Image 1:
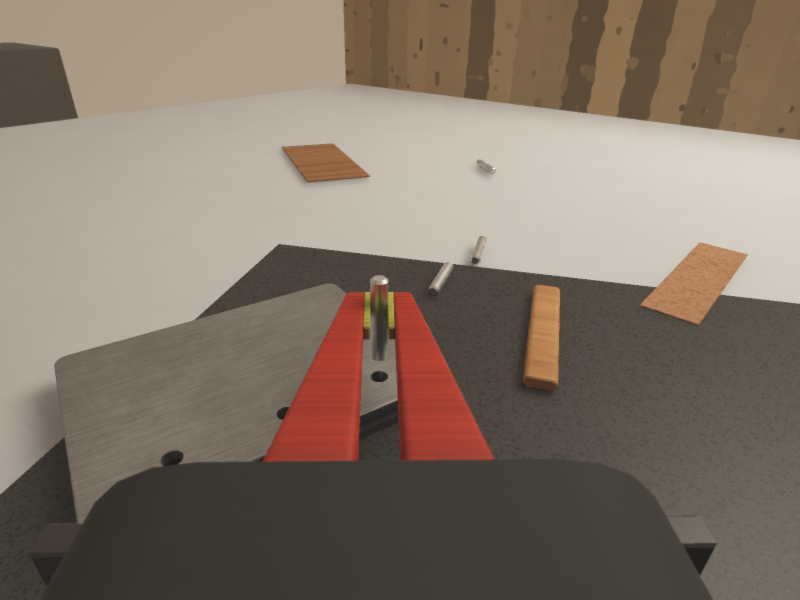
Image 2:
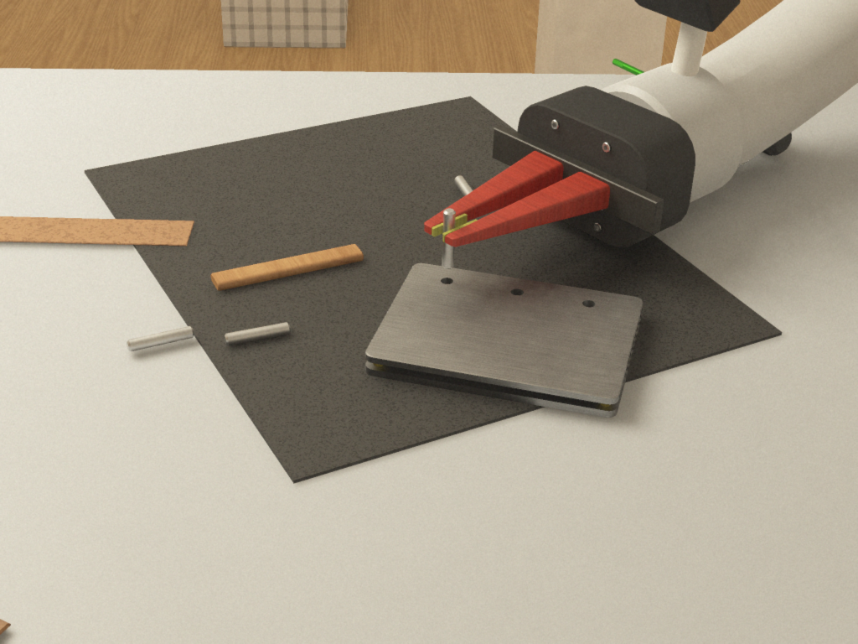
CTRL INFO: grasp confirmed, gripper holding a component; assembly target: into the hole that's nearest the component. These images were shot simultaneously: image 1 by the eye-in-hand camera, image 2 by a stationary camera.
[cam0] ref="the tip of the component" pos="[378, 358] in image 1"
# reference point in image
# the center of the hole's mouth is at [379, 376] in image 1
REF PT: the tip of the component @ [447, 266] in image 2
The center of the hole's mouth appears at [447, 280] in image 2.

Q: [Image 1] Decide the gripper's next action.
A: It's lined up and straight, so push it straight in.
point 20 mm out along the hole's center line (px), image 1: [379, 327]
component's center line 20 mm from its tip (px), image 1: [379, 306]
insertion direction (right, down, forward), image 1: [-0.01, 0.87, 0.50]
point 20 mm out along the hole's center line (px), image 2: [448, 244]
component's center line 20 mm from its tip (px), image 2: [449, 229]
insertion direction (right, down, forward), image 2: [-0.02, 0.84, 0.54]
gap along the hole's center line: 7.8 mm
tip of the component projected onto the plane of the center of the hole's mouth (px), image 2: [447, 281]
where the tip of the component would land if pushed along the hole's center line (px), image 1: [378, 376]
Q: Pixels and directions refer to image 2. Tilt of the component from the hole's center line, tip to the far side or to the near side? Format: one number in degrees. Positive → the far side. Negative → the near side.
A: 0
